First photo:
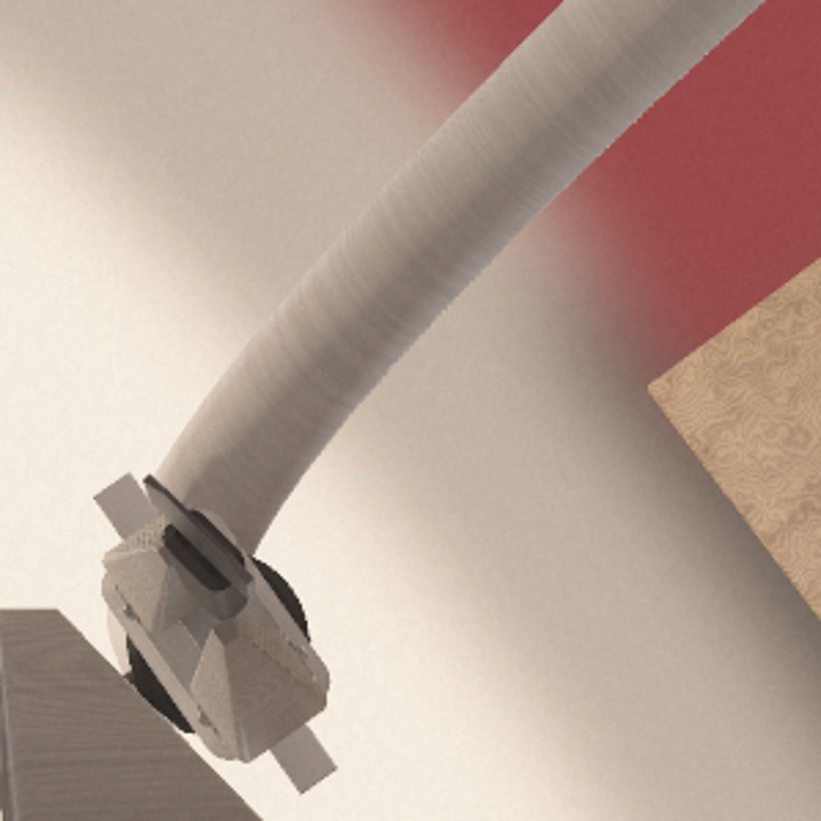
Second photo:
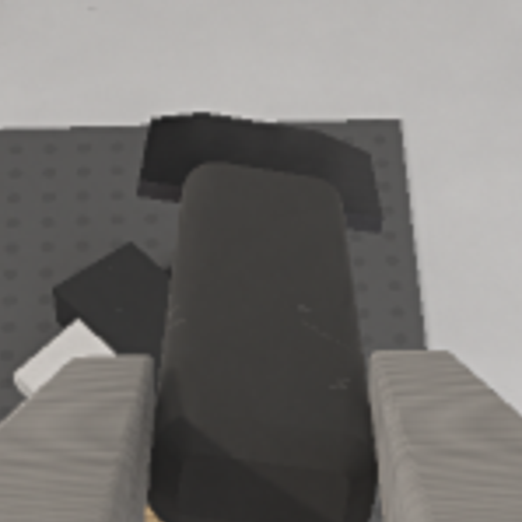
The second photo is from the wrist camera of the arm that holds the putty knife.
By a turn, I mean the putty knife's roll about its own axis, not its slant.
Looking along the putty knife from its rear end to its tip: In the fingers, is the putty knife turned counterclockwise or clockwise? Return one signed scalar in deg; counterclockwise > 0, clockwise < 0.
-10
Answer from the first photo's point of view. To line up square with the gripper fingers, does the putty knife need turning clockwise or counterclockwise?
Clockwise
